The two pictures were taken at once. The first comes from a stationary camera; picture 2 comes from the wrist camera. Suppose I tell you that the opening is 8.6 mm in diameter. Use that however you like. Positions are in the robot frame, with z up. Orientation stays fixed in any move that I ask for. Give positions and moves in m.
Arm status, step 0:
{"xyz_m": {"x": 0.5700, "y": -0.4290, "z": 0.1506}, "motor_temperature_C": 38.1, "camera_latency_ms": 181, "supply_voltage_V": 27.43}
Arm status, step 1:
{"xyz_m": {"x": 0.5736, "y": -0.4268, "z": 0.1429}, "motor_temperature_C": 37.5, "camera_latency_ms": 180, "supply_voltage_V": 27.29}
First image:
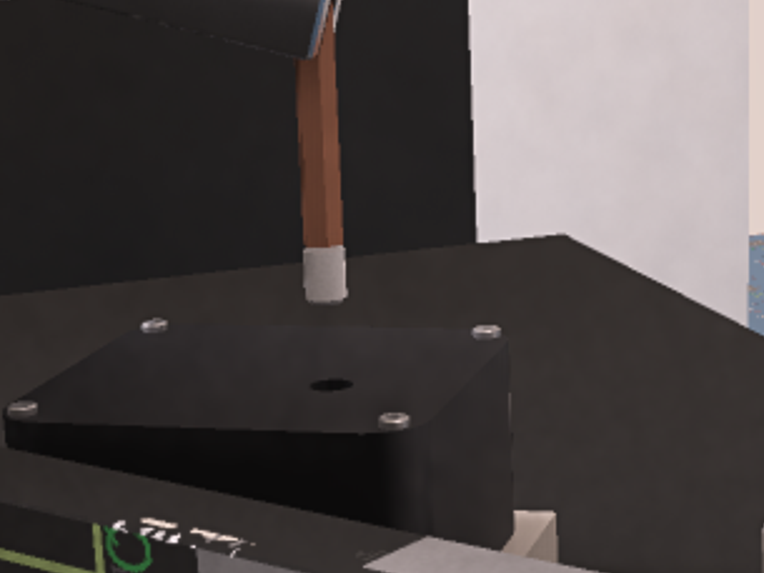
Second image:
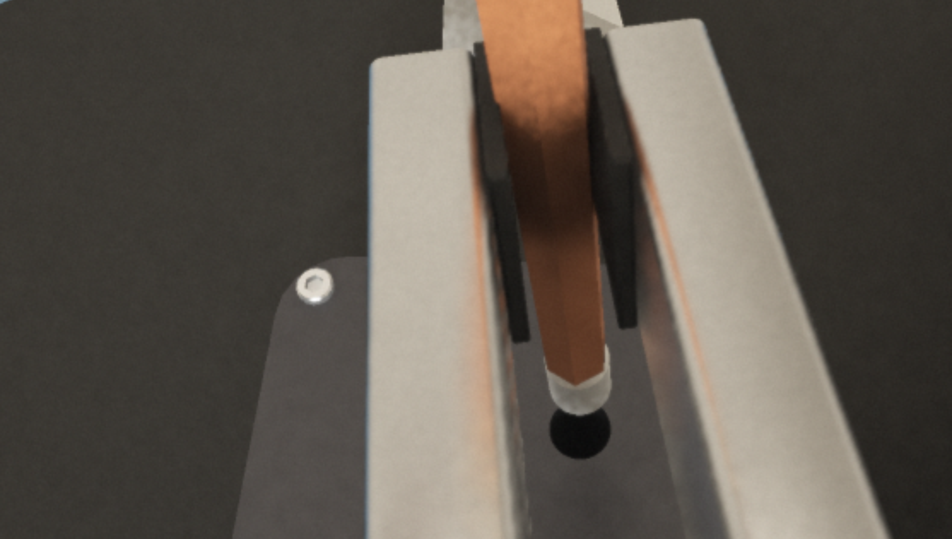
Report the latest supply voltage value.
27.29 V
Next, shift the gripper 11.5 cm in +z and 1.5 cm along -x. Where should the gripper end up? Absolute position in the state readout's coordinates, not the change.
{"x": 0.5586, "y": -0.4268, "z": 0.2579}
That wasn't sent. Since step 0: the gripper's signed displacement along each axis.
{"x": 0.0036, "y": 0.0022, "z": -0.0077}
